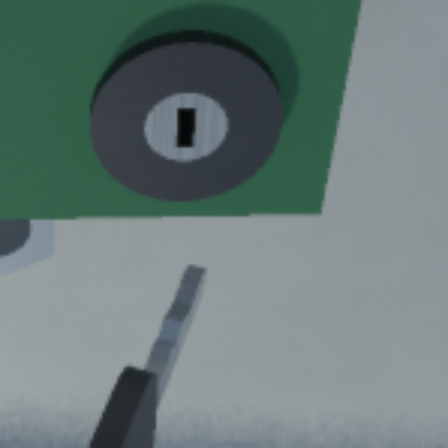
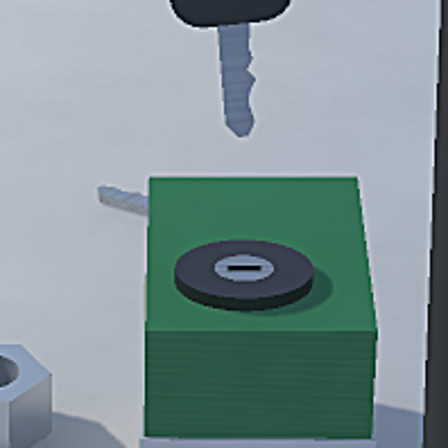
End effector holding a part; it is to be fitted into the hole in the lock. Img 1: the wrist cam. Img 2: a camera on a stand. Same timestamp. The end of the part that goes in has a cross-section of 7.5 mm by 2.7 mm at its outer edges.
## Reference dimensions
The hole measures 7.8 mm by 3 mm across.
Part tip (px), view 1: (197,271)
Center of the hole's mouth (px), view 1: (185,127)
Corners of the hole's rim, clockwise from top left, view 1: (177,108), (196,107), (193,146), (176,147)
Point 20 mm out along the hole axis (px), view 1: (193,209)
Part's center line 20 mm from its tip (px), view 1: (154,378)
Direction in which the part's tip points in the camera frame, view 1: [0.35, -0.80, 0.48]
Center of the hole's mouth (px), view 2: (243,268)
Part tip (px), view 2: (243,136)
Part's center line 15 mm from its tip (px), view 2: (238,68)
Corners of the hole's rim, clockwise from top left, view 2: (226,265), (260,265), (261,271), (226,271)
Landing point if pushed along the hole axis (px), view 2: (239,268)
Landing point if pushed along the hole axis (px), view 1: (185,132)

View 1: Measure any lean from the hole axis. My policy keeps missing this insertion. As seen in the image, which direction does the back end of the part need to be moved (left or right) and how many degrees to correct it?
Right, 21 degrees

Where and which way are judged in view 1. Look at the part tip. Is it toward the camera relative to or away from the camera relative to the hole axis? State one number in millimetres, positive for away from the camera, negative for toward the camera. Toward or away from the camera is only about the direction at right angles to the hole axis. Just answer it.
1

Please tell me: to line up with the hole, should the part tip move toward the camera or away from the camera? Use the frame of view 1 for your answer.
Toward

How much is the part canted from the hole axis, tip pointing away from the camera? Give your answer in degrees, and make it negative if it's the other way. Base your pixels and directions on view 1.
-4

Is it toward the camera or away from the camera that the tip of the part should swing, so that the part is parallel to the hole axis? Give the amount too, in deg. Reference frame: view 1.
Away, 4 degrees
